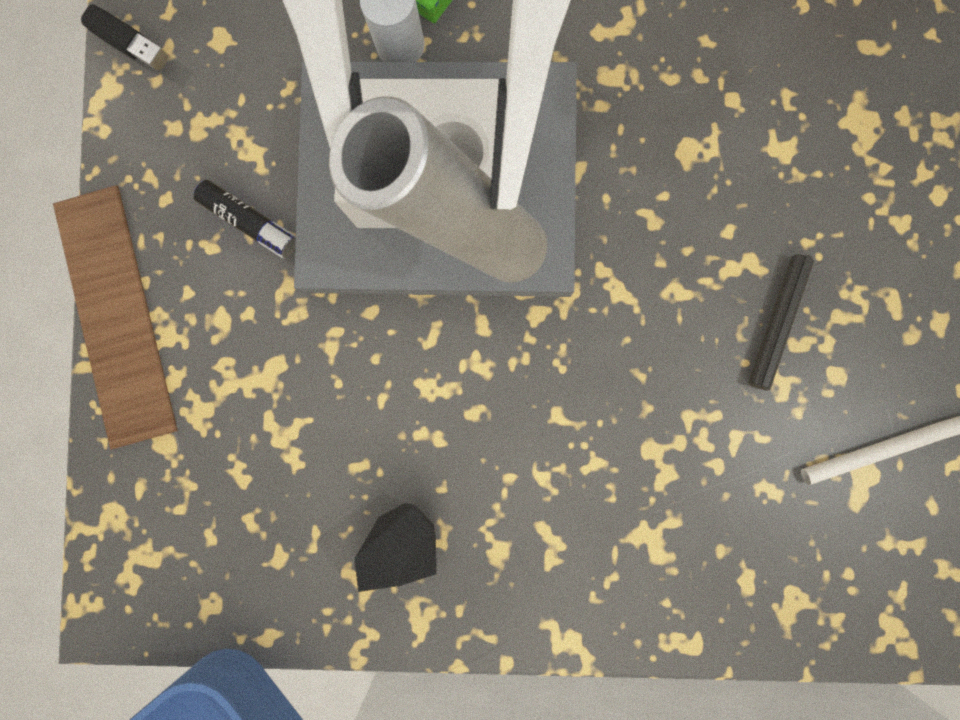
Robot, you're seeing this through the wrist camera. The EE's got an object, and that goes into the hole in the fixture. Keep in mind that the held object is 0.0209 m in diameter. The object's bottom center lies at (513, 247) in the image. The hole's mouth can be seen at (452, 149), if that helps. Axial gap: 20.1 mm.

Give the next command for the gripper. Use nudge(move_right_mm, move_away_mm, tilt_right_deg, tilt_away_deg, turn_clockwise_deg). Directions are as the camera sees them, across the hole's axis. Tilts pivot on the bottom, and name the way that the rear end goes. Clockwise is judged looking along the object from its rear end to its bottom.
nudge(-16.2, 40.6, 20, -2, 0)
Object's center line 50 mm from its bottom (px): (442, 198)
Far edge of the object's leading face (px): (510, 214)
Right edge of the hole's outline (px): (483, 145)
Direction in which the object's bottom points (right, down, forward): [0.37, 0.05, 0.93]
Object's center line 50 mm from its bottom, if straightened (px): (518, 193)
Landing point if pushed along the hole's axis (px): (512, 262)
